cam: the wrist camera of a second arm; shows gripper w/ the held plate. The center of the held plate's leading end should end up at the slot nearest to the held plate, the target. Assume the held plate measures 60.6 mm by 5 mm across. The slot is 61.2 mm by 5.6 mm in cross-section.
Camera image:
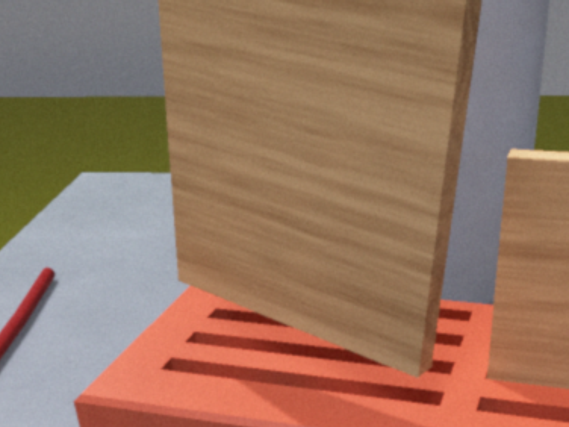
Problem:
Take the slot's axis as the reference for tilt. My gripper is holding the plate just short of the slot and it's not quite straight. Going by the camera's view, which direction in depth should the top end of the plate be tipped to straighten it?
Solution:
Away from the camera
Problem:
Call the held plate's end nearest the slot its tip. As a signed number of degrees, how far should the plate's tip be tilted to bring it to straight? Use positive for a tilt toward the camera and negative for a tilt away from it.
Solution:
+3°
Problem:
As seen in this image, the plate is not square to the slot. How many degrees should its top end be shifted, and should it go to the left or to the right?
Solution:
4 degrees, to the left
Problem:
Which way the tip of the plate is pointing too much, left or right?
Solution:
It points too much to the left.
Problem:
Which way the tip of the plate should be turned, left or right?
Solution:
It should be turned to the right.
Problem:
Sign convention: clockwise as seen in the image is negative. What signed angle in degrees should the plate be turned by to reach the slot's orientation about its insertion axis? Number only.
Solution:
20
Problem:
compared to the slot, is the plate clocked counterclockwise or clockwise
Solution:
clockwise
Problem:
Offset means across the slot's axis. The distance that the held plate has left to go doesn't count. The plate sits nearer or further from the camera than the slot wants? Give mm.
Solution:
Further, 1.2 mm.
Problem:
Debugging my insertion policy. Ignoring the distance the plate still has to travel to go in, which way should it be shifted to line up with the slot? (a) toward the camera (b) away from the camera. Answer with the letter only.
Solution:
a
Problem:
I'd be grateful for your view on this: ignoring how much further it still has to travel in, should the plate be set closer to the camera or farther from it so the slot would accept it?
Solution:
closer
